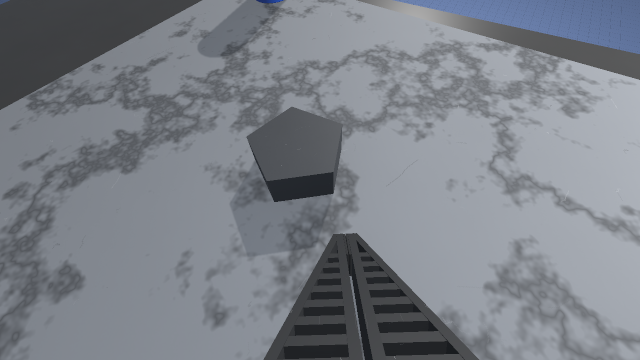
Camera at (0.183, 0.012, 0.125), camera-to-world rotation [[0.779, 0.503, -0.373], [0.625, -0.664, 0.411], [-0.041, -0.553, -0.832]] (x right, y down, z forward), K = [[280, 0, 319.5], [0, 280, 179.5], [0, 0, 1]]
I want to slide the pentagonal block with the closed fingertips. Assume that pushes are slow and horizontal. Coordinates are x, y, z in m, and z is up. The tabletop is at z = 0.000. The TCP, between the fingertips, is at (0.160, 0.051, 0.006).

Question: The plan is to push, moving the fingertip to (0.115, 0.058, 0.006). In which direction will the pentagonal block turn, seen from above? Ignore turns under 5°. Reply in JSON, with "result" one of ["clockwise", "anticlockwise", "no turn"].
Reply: {"result": "clockwise"}

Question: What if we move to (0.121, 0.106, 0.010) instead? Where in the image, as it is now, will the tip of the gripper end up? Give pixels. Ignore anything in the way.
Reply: (346, 125)
